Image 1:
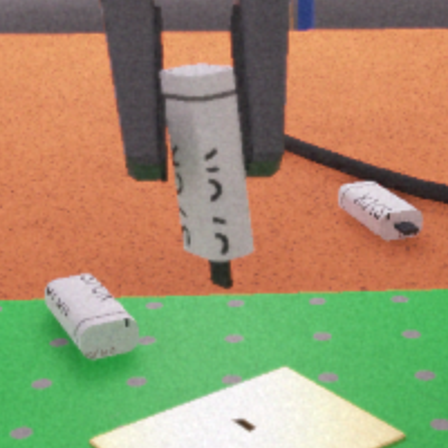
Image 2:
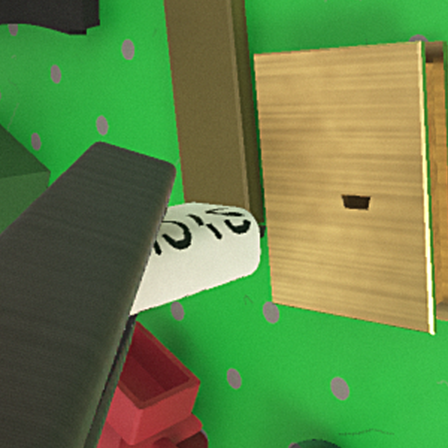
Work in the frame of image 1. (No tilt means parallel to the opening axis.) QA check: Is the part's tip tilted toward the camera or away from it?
The tip is tilted 3° toward the camera.

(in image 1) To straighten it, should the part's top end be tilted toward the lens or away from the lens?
Toward the lens, 3 degrees.

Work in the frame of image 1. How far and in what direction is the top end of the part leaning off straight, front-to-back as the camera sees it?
3° away from the camera

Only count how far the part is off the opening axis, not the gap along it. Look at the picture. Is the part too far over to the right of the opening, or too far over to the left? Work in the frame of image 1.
left

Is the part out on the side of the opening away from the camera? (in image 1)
Yes

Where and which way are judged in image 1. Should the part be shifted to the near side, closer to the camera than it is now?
Yes

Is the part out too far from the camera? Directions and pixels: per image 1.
Yes

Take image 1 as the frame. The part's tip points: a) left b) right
b

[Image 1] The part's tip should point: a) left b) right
a

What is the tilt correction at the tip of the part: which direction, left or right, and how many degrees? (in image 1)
Left, 5°
